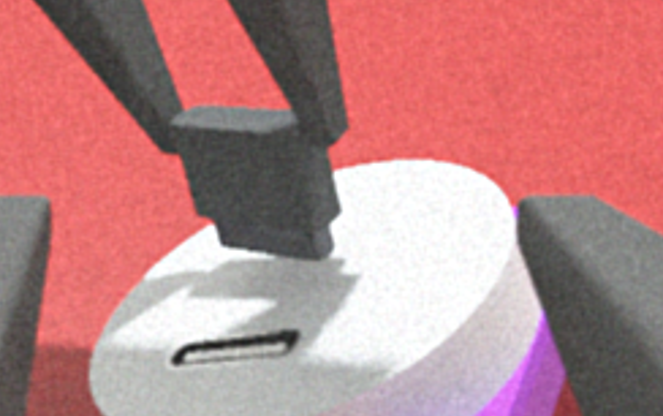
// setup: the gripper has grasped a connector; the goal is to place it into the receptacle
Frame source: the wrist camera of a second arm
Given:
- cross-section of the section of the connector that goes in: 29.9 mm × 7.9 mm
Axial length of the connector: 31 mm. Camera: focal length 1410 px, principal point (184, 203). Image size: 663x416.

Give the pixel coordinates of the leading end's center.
(276, 246)

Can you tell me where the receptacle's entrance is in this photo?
(231, 349)

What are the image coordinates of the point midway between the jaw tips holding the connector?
(253, 147)

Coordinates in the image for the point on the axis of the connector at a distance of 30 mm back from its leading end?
(243, 122)

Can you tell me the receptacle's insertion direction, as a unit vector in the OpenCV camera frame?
[0.42, 0.82, 0.39]

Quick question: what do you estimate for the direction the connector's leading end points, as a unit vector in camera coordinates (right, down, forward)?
[0.26, 0.87, 0.41]

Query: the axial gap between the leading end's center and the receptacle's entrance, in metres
0.0047 m

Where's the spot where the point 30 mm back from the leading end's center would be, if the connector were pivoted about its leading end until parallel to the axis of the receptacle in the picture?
(220, 130)

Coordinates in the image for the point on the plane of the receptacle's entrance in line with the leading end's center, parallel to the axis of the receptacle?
(284, 263)

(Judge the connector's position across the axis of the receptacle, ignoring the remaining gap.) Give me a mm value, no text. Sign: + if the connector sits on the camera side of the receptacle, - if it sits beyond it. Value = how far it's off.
-23.5

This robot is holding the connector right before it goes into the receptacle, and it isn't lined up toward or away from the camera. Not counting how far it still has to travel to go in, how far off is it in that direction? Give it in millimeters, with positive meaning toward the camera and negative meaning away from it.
-23.5 mm

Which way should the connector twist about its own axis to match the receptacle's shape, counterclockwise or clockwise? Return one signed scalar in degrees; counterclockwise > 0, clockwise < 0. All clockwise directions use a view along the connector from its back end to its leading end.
13

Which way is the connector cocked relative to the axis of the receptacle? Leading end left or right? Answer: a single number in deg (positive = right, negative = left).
-10

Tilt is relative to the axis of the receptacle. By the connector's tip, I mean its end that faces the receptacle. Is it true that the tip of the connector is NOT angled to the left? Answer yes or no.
no

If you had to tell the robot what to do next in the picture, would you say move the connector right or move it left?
I'd say move it left.

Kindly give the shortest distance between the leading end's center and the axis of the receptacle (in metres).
0.0296 m
